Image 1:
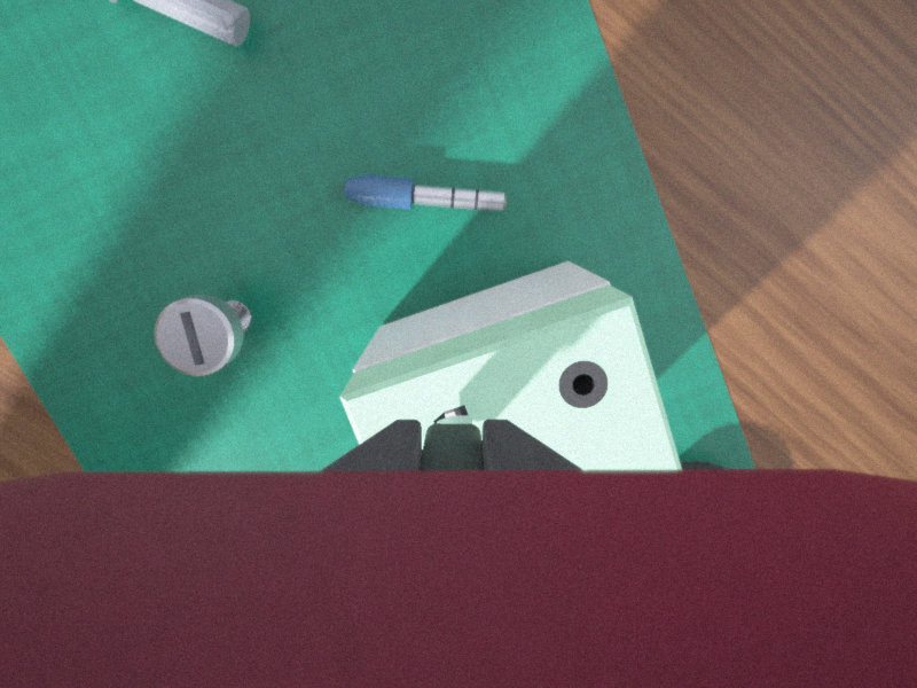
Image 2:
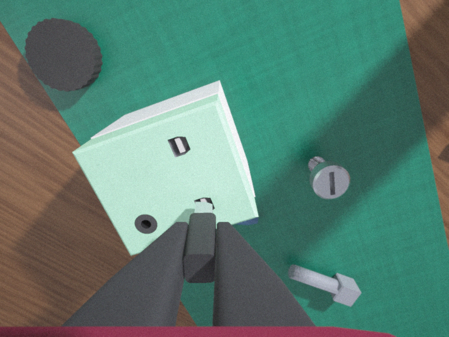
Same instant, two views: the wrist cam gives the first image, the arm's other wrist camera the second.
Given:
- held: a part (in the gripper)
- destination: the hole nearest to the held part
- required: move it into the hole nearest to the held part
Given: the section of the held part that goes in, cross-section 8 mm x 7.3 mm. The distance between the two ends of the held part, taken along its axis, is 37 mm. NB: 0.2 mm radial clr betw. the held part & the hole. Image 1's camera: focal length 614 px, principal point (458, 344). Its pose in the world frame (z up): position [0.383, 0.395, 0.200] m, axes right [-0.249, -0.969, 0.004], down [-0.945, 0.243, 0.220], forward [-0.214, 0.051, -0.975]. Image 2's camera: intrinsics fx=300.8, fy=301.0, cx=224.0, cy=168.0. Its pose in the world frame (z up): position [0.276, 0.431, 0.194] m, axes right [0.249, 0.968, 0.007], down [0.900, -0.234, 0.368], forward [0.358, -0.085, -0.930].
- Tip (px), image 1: (454, 433)
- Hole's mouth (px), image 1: (454, 427)
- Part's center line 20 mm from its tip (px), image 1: (452, 469)
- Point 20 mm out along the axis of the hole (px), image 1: (454, 465)
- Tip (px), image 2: (204, 209)
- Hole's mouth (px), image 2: (204, 205)
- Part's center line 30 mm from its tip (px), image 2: (200, 254)
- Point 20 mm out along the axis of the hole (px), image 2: (202, 230)
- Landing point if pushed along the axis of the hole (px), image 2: (204, 205)
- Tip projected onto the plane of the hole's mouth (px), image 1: (454, 427)
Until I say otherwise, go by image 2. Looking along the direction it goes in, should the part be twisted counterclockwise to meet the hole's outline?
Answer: Yes.
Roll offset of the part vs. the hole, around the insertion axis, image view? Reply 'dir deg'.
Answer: cw 19.3
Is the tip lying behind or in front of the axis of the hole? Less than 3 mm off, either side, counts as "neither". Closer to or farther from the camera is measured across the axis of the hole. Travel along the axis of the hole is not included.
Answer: neither
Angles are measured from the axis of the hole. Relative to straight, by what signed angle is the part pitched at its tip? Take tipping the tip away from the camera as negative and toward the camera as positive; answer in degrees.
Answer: +2.3°
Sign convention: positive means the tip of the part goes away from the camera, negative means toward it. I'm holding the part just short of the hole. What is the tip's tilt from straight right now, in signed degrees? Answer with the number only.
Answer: -2.3
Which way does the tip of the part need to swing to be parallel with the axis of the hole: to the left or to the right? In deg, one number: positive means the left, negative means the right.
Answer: -1.1
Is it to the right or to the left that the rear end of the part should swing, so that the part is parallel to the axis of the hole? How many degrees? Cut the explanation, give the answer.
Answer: Left, 1.1°
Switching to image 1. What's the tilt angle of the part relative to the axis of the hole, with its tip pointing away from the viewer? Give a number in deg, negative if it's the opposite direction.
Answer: 2.4
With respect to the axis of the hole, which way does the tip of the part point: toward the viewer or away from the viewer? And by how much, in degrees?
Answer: Away, 2.4°
